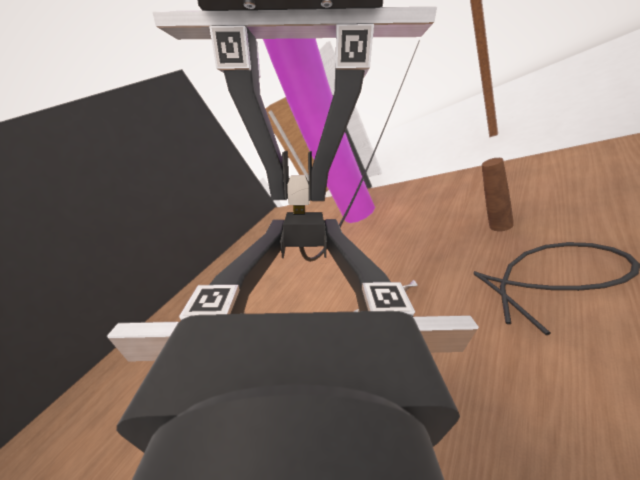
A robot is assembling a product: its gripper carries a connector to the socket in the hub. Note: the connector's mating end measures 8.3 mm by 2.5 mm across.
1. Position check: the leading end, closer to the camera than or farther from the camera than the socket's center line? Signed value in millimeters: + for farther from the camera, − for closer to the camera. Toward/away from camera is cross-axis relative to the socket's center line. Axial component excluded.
0.4

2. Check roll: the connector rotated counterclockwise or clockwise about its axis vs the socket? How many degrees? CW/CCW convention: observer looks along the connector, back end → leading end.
Unclear from this view: somewhere between 29° clockwise and 10° counterclockwise. I'd look again from closer, or from another side.

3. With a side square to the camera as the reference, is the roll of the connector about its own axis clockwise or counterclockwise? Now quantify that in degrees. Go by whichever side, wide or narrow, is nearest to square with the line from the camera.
Hard to tell from this view: somewhere between 21° clockwise and 18° counterclockwise. A closer look or another angle would help.

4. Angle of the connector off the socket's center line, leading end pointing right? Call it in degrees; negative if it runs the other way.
0

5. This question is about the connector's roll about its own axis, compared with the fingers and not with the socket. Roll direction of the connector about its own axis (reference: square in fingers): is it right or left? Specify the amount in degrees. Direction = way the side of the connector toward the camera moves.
Unclear from this view: probably between 2° left and 37° right. I'd look again from closer, or from another side.

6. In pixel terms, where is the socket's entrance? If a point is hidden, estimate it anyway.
[299, 214]

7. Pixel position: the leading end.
[299, 213]

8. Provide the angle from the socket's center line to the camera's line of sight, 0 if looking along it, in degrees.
71

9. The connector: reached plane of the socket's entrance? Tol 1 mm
yes

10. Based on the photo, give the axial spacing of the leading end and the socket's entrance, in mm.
0.4

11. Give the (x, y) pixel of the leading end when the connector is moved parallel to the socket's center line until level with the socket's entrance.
[299, 214]

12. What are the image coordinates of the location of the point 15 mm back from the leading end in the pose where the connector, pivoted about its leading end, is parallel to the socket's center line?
[298, 191]

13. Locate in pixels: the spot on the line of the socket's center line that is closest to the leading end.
[299, 213]

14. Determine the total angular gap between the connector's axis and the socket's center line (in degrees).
0
